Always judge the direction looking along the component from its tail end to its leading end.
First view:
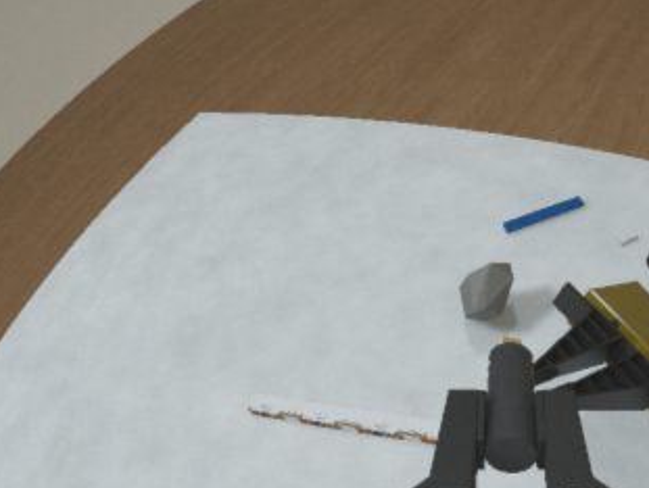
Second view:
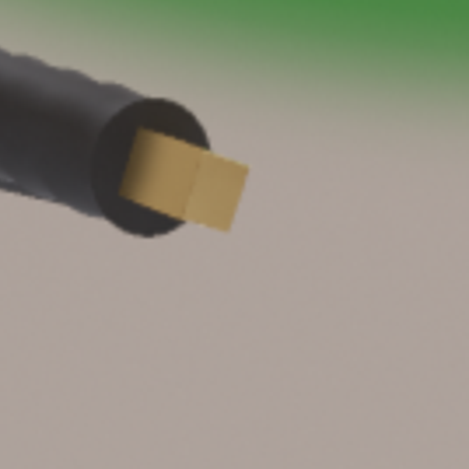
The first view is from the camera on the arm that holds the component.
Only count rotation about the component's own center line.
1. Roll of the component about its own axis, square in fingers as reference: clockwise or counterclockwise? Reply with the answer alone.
clockwise
